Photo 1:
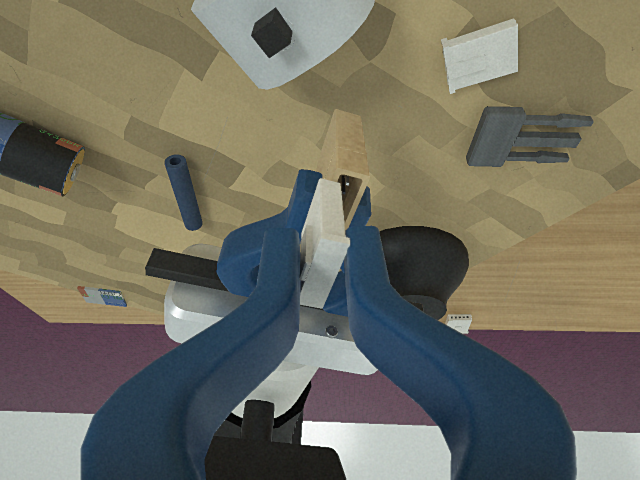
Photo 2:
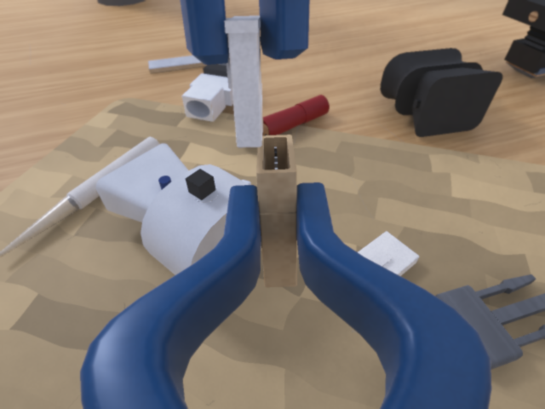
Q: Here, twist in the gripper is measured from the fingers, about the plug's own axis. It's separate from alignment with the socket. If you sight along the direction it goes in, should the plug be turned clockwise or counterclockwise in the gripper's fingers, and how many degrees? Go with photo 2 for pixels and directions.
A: Counterclockwise, 17.4 degrees
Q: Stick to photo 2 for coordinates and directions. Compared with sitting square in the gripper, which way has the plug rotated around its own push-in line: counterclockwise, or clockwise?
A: It has rotated clockwise, by 17.4 degrees.
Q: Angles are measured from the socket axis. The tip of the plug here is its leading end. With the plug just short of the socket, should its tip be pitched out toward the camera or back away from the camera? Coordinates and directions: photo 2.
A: Back away from the camera
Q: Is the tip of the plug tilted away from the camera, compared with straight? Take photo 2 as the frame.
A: No
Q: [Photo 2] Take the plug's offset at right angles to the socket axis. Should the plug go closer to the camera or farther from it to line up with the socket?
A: Closer
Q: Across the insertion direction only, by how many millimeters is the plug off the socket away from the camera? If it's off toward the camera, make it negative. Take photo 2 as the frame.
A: +0.7 mm
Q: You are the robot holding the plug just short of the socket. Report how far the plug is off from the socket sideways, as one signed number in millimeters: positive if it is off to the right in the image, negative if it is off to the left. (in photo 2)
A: -5.8 mm
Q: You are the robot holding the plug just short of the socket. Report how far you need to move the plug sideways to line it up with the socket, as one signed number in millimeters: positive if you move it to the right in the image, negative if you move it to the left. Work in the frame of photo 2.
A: +5.8 mm
